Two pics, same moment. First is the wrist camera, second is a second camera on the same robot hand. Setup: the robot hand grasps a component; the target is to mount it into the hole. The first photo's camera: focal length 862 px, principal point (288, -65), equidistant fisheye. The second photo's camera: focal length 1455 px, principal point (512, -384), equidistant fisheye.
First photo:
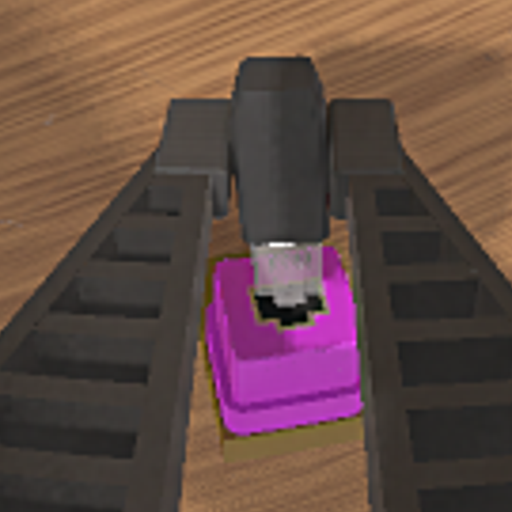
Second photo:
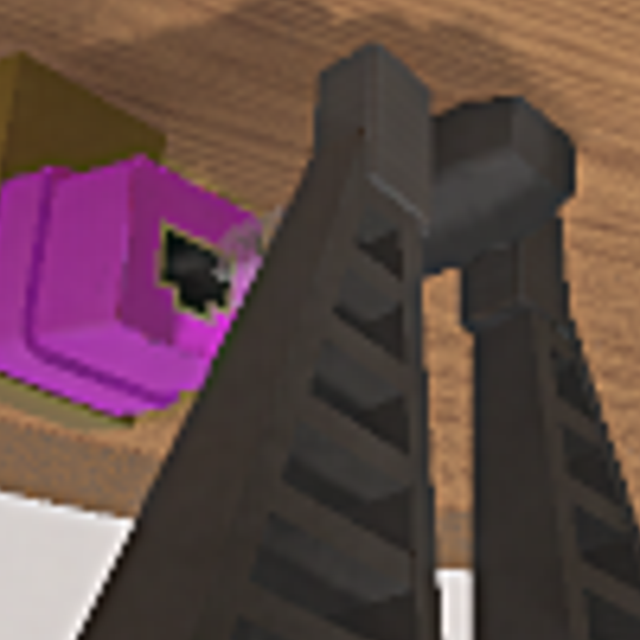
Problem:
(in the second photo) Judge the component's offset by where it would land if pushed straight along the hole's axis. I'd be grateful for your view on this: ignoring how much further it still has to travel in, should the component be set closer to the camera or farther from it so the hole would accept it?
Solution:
farther
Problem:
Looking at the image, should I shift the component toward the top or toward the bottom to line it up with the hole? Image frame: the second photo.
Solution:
Shift it toward the top of the image.
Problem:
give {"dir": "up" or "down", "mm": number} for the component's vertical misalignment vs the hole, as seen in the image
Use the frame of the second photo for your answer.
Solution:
{"dir": "down", "mm": 2.7}
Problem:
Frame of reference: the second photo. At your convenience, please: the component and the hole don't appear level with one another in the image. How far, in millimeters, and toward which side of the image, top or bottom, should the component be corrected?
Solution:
Toward the top, 2.7 mm
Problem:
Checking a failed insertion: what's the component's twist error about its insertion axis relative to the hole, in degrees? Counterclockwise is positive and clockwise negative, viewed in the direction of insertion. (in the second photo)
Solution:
-13°
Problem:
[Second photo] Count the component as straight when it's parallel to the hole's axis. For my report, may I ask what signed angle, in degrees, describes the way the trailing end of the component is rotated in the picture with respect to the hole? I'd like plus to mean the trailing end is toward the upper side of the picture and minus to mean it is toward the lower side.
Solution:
+7°
